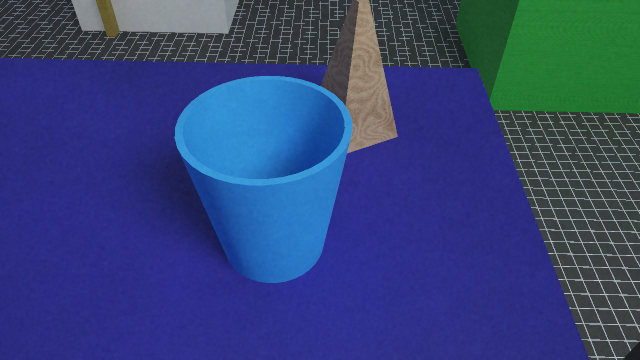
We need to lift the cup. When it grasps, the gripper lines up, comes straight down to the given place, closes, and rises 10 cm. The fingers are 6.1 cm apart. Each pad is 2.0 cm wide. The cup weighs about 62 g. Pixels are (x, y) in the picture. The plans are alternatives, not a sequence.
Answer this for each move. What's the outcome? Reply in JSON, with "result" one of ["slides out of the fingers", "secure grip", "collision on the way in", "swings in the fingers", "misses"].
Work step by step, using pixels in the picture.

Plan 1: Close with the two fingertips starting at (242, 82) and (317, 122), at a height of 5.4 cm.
Way in: a finger hits the cup at (306, 82).
Answer: {"result": "collision on the way in"}

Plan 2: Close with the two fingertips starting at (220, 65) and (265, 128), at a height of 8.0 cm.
Way in: clear.
The fingers overlap it by 0.4 cm from their tips.
Width at the pads: 0.5 cm
Once gripped, the pads press on it about 5° from head-on.
Weight: about 62 g
Center of mass: (270, 193), 3.7 cm horizontally from the middle of where it's gripped
The pads can hold that.
Answer: {"result": "secure grip"}

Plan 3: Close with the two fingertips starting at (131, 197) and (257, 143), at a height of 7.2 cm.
Way in: clear.
The fingers overlap it by 1.2 cm from their tips.
Width at the pads: 0.7 cm
Once gripped, the pads press on it head-on.
Weight: about 62 g
Center of mass: (270, 193), 3.7 cm horizontally from the middle of where it's gripped
The pads can hold that.
Answer: {"result": "secure grip"}
